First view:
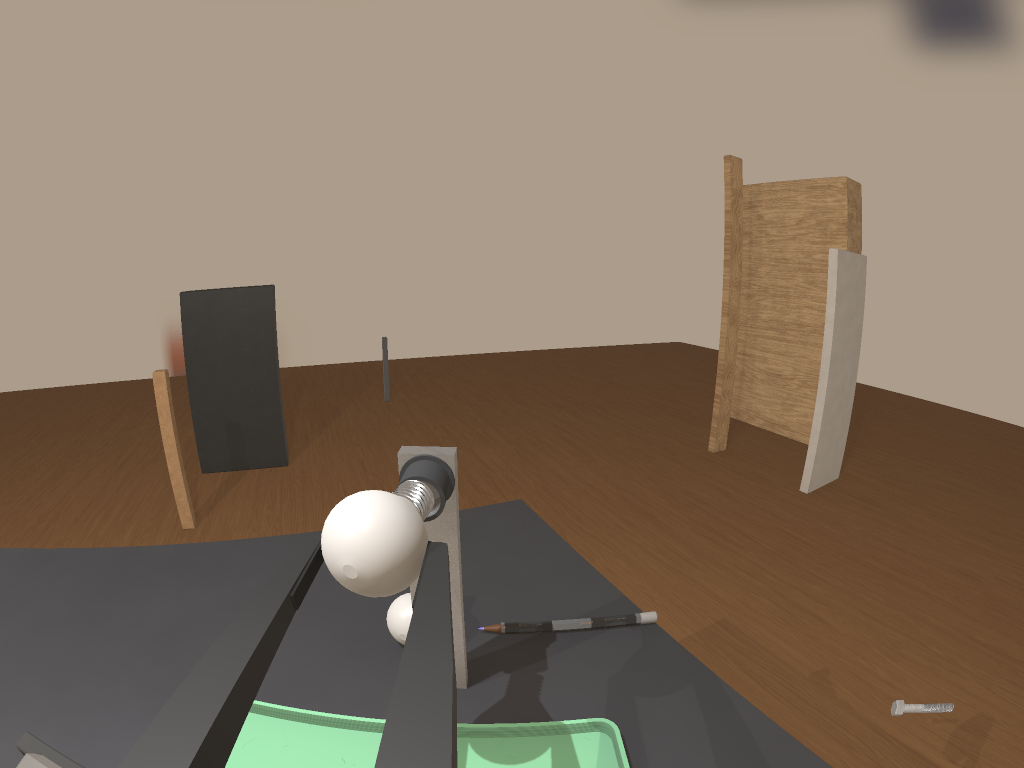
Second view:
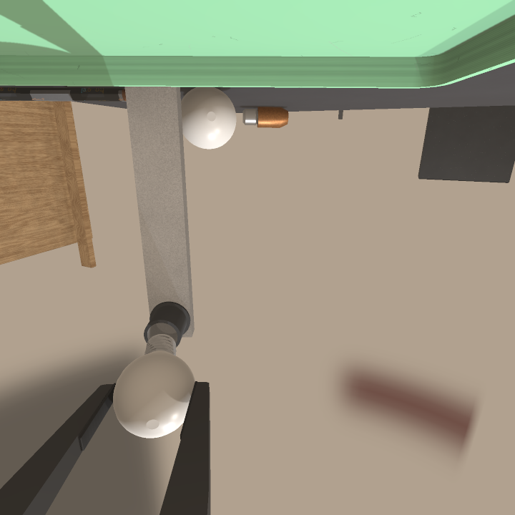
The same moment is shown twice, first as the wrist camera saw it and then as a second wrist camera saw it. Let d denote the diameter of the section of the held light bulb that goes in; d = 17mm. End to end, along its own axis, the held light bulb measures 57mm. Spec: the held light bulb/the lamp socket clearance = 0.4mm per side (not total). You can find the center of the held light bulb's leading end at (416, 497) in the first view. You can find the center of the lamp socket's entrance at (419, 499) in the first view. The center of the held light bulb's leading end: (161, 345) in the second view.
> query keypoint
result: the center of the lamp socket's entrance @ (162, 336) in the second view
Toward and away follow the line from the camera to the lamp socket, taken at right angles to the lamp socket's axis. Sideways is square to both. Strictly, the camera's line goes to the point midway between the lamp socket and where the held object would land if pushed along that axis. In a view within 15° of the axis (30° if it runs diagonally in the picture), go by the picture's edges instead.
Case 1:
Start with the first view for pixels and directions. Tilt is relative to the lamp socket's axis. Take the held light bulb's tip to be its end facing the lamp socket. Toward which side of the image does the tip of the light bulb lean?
Right

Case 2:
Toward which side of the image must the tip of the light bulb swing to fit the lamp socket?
Left

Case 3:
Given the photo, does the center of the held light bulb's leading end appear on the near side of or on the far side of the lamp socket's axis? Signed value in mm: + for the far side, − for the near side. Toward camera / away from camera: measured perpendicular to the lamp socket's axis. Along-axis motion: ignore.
-2.9

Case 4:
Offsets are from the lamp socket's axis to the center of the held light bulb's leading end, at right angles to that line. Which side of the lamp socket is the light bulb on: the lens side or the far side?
the lens side

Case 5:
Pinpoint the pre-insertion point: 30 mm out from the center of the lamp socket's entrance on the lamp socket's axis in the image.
(405, 536)

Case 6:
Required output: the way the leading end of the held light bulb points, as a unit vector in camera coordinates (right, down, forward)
[0.19, -0.19, 0.96]

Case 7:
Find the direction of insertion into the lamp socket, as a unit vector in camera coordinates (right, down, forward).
[-0.01, -0.21, 0.98]

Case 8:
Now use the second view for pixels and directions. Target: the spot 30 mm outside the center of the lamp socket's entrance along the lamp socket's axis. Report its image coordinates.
(146, 368)

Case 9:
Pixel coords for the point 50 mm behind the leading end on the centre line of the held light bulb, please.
(154, 411)

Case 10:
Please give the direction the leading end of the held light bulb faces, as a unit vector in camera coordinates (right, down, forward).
[-0.20, -0.34, 0.92]

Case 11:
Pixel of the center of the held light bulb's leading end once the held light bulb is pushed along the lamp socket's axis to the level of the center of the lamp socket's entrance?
(163, 341)

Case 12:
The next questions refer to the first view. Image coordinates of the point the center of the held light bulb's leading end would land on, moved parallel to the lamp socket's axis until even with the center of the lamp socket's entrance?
(418, 492)
